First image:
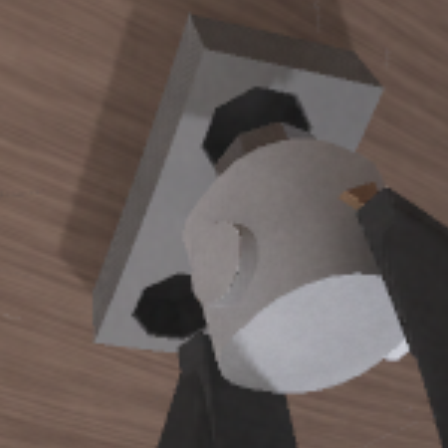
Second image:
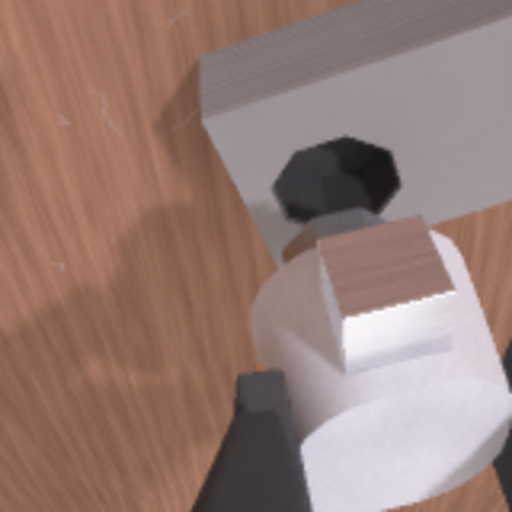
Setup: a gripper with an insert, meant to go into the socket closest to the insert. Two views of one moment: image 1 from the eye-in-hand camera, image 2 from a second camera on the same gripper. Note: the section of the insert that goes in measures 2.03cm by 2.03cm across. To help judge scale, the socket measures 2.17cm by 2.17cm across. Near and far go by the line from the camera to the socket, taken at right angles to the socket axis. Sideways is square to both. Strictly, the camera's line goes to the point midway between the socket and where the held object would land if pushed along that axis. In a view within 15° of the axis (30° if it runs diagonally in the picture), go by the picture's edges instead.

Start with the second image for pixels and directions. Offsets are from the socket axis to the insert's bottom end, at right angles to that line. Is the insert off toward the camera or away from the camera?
away from the camera
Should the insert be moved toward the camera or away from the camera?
toward the camera
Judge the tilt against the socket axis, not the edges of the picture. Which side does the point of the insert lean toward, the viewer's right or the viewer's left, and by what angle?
The viewer's left, 8°
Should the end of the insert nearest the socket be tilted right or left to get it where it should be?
right
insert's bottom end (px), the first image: [267, 162]
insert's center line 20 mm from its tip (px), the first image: [293, 239]
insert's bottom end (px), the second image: [339, 253]
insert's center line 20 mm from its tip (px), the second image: [368, 340]
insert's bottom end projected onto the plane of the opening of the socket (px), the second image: [330, 197]
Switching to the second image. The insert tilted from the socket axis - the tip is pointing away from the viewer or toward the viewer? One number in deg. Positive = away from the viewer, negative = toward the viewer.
4
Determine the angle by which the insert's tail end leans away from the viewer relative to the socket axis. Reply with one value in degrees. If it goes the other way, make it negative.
-4
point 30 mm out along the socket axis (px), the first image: [296, 225]
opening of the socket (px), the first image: [257, 137]
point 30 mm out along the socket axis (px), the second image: [359, 323]
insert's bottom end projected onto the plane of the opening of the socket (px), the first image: [251, 127]
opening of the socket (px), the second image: [337, 187]
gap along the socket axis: 13.2 mm
